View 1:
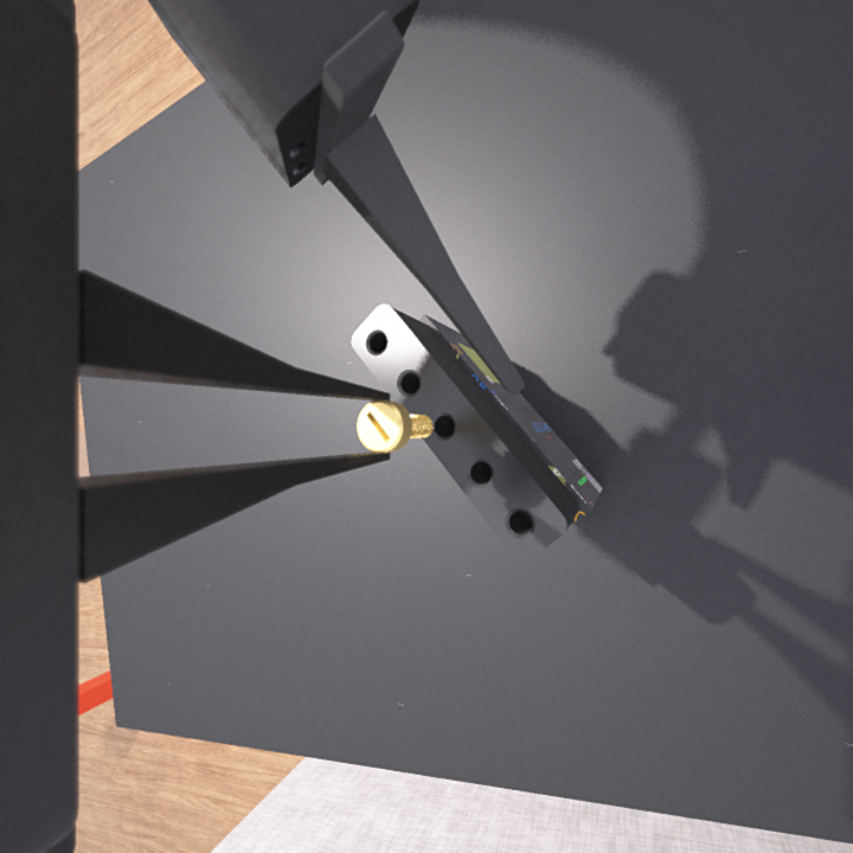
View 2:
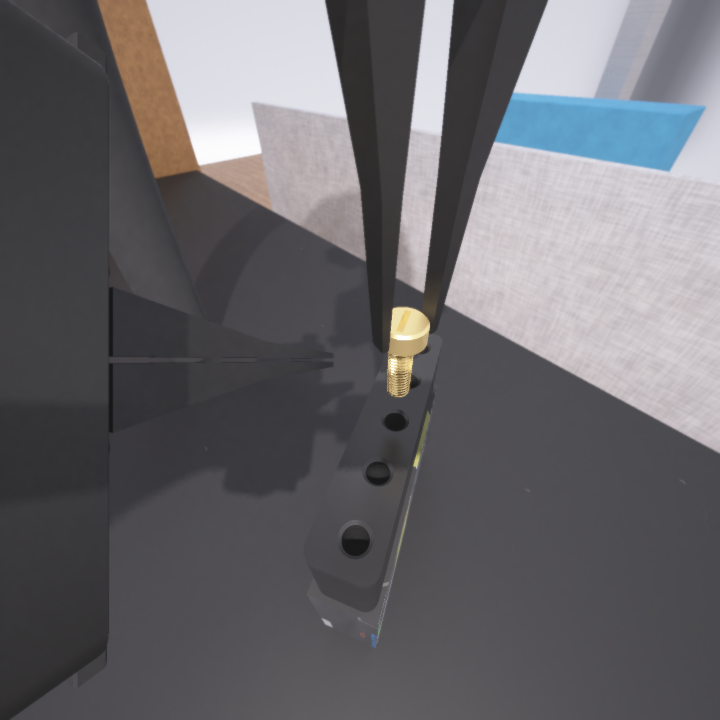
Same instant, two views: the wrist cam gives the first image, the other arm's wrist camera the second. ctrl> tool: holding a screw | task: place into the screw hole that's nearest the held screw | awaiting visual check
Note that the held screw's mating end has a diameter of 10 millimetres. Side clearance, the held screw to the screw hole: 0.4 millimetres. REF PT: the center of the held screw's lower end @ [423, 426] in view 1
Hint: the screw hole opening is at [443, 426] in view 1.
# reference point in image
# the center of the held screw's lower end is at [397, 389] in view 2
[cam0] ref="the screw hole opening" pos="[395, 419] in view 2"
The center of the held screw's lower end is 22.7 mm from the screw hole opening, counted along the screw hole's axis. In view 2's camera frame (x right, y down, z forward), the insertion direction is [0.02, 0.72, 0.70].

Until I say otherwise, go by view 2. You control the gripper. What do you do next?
It's lined up and straight, so push it straight in.
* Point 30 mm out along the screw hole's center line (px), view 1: [415, 426]
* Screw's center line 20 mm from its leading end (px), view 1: [401, 426]
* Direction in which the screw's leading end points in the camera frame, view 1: [0.42, 0.00, 0.91]
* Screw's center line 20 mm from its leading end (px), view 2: [400, 356]
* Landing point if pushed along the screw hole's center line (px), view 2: [395, 419]
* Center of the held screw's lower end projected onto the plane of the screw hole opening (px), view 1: [443, 426]
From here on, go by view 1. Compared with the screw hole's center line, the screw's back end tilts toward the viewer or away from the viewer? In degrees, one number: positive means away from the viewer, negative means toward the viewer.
0
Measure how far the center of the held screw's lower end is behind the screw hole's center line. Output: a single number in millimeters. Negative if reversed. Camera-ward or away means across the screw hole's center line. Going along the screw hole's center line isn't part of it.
-0.1
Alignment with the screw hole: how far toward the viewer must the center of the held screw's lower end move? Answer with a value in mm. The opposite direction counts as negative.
-0.1
